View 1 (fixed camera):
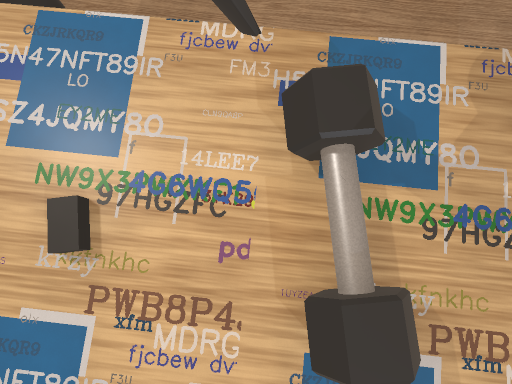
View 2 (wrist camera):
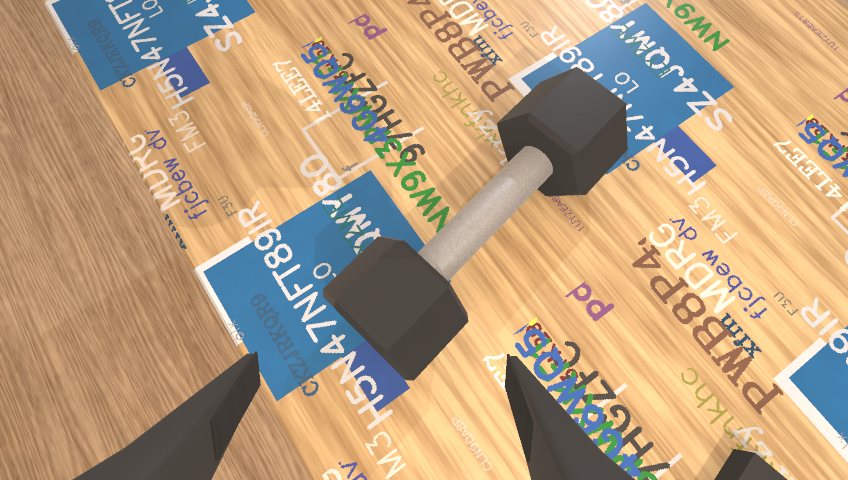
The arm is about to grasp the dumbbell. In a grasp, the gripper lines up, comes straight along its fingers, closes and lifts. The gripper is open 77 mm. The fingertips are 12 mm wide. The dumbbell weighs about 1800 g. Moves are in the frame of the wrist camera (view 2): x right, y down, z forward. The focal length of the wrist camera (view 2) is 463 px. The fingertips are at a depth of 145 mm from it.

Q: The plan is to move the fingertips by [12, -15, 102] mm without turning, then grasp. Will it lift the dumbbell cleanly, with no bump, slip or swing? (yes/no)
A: no

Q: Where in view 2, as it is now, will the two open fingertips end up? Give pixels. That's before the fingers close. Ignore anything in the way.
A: [350, 286] and [495, 288]

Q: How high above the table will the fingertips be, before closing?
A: 46 mm
